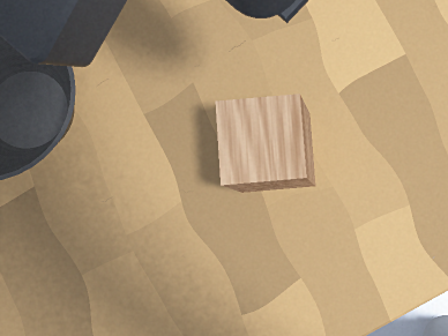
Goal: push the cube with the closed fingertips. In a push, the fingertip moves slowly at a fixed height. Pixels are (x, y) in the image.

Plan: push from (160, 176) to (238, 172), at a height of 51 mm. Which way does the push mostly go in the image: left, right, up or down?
right

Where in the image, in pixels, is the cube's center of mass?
(269, 146)

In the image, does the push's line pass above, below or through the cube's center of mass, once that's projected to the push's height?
Below it

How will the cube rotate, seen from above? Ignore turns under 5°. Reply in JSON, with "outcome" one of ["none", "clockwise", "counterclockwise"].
{"outcome": "counterclockwise"}
